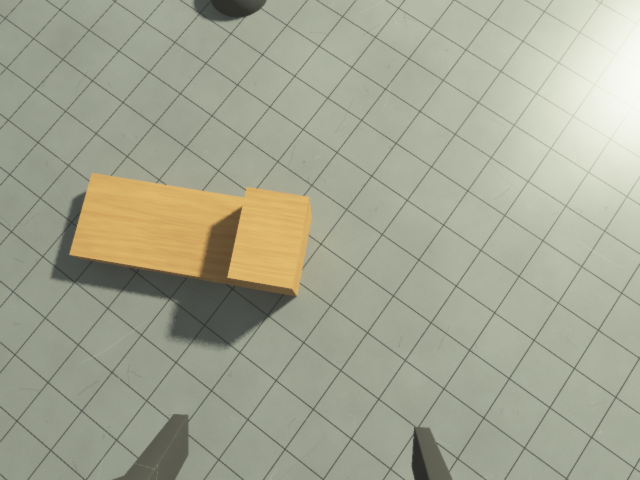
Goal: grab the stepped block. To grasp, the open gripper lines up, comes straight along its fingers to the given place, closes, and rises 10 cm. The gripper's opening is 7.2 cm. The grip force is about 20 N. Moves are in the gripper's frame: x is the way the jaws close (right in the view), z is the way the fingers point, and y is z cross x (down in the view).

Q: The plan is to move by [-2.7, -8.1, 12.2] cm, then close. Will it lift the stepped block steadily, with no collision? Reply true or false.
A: false

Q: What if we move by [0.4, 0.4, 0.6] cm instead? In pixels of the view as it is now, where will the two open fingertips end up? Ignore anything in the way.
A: [205, 438] and [421, 450]
